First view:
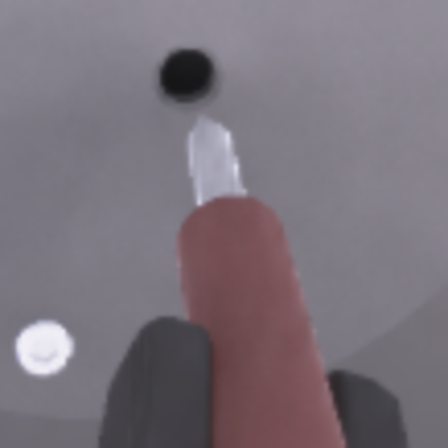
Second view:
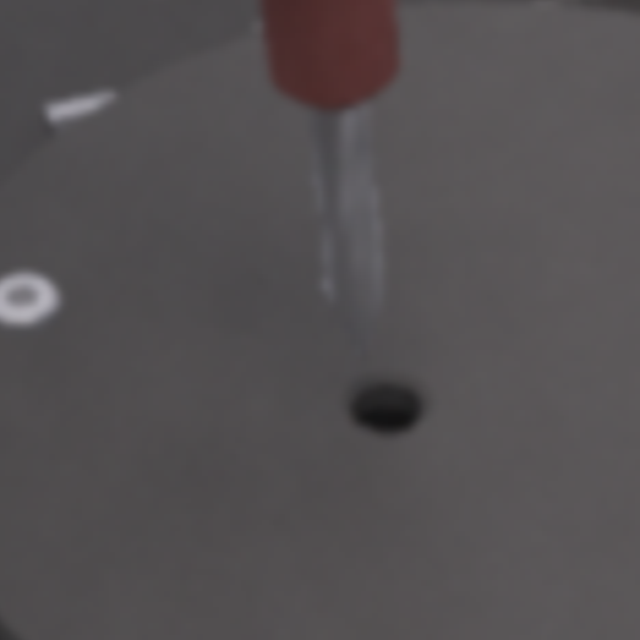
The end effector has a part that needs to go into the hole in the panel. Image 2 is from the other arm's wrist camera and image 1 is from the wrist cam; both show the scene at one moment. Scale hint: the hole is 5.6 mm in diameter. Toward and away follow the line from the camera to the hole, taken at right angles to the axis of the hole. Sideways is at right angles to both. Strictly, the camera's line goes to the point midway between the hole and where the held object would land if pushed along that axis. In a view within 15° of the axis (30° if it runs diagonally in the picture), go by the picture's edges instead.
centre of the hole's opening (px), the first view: (188, 78)
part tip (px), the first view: (203, 117)
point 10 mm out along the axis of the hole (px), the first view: (201, 110)
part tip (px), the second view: (362, 357)
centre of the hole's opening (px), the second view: (387, 402)
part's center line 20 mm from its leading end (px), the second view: (341, 138)
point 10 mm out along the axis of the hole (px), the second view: (390, 303)
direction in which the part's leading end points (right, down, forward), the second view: [0.08, 0.80, 0.60]
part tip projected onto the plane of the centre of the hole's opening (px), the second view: (361, 412)
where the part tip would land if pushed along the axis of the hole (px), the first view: (195, 98)

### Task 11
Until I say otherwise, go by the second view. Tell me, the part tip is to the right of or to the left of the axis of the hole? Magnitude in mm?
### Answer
left, 2.0 mm

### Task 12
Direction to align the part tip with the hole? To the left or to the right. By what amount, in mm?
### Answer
right, 2.0 mm

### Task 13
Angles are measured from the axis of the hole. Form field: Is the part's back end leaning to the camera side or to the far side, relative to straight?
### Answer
The back end leans 2° to the far side.

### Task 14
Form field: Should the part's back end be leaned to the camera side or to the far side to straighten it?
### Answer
The back end should be leaned 2° to the camera side.

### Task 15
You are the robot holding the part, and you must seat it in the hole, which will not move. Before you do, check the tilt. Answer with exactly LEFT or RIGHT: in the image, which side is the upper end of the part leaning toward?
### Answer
LEFT

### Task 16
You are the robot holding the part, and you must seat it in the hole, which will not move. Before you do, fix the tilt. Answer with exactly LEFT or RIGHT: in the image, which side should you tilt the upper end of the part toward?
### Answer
RIGHT

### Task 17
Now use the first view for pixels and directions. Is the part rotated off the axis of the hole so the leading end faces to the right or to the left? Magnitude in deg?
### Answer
right, 4°

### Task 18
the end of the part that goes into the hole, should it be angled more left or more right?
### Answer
left

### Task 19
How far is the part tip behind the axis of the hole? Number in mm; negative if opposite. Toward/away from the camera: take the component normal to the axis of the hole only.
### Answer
2.3

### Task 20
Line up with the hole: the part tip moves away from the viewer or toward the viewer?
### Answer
toward
